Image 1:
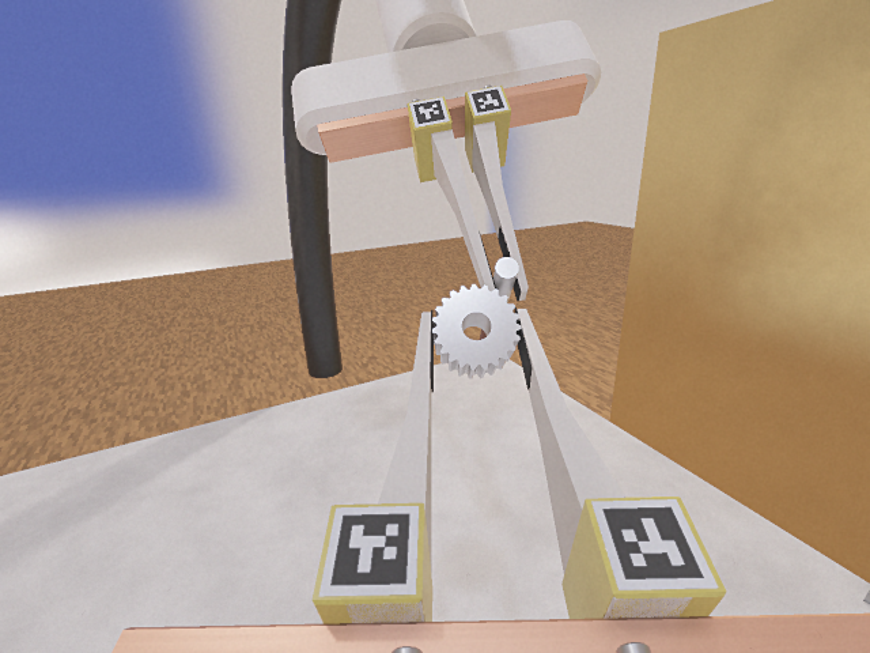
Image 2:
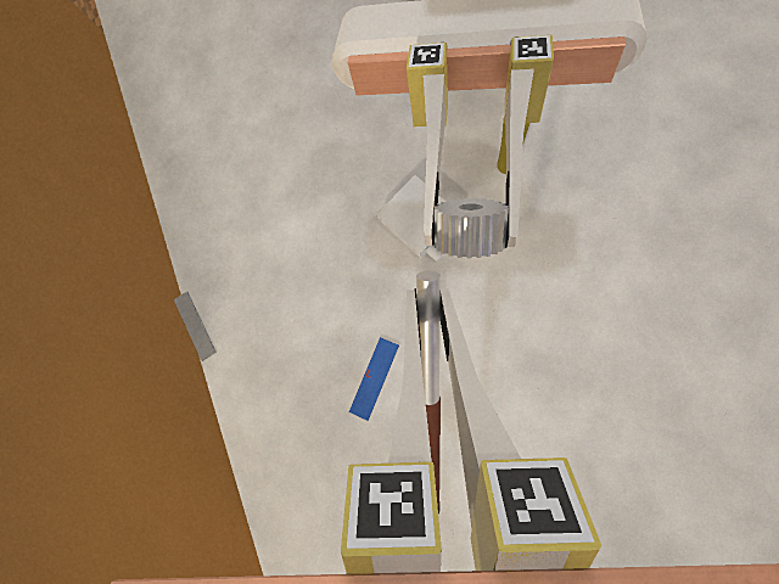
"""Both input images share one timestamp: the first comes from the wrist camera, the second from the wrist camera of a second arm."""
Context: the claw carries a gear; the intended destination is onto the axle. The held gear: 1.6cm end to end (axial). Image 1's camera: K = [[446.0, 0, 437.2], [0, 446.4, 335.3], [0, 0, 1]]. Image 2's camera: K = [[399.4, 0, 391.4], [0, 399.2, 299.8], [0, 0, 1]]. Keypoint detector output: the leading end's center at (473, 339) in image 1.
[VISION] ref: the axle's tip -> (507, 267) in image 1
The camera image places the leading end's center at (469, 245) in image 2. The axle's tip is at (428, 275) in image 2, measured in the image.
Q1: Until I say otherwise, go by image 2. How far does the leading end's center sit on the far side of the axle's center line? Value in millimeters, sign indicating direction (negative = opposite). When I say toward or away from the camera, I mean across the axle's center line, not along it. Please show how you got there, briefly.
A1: Image 2: leading end at (469, 245), axle at (428, 275)
Image 1: leading end at (473, 339), axle at (507, 267)
Let g be the gap along the axis, d the offset away from image 2's camera, and s the offset to the right in image 2
s ≈ 15.2 mm
In image 2 it looks 12.2 mm out along the axis: 0.9 g + 0.44 d - 0.03 s = 12.2
In image 1 it looks -26.9 mm out along the axis: 0.45 g - 0.84 d - 0.31 s = -26.9
Solving: g = 0.9 mm, d = 26.9 mm
Final answer: 26.9
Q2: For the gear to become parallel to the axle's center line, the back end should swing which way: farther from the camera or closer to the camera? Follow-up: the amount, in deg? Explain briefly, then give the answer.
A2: If it were straight, the gear would be seen about 68° from end-on
It's seen about 70° from end-on
Its back end leans 70 - 68 = 2° farther from the camera, so its leading end points closer to the camera
Final answer: 2° closer
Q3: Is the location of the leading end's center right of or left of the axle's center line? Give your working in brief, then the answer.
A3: Leading end at (469, 245), axle at (428, 275)
Gap along the axis ≈ 1.0 mm
Pushed straight on, it lands at (469, 247)
Its miss has a component of 40.1 px right
Scale that way ≈ 2.64 px/mm
Offset = 40.1 / 2.64 = 15.2 mm
Final answer: right
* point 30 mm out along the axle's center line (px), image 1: (518, 224)
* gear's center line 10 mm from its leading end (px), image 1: (475, 331)
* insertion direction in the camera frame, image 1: [0.03, 0.30, 0.95]
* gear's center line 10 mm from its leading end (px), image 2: (470, 221)
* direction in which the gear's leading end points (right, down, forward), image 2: [0.06, 0.88, 0.46]
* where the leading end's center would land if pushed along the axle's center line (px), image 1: (473, 339)
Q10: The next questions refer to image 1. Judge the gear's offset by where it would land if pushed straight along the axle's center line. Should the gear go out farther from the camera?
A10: Yes
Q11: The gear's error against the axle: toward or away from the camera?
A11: Toward
